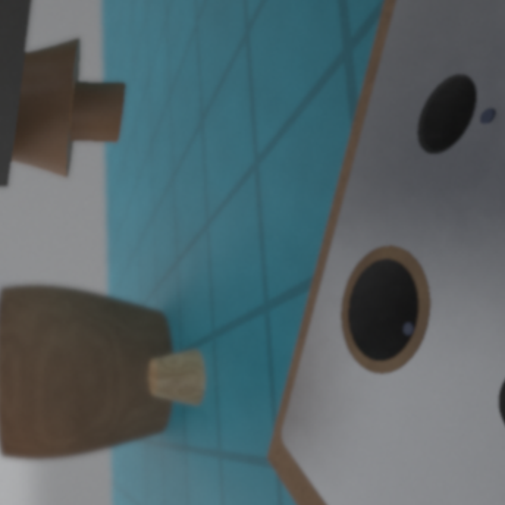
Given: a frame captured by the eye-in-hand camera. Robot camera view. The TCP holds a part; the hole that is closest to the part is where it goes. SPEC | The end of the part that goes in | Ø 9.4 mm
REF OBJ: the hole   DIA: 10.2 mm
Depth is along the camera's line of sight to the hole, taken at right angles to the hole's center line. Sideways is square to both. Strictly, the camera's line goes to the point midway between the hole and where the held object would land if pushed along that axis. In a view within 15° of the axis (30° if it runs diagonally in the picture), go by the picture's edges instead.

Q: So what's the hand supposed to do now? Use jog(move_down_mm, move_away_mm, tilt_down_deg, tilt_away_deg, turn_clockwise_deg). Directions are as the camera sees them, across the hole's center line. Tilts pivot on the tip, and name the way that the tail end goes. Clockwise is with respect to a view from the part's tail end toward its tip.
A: jog(2.8, -3.8, 4, -6, 0)

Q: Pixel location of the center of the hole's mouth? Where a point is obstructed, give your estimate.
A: (444, 115)

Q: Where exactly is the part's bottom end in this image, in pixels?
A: (122, 113)

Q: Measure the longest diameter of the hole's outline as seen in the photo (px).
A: 79 px

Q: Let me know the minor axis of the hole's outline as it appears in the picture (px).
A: 45 px

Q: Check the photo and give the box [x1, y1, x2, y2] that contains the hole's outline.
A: [419, 77, 473, 150]

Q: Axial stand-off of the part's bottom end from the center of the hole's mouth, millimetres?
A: 49 mm

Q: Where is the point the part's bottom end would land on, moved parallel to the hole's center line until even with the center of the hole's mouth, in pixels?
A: (433, 96)

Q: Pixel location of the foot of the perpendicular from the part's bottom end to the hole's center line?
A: (124, 131)

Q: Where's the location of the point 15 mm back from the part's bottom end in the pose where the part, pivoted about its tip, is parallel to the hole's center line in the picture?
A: (34, 117)
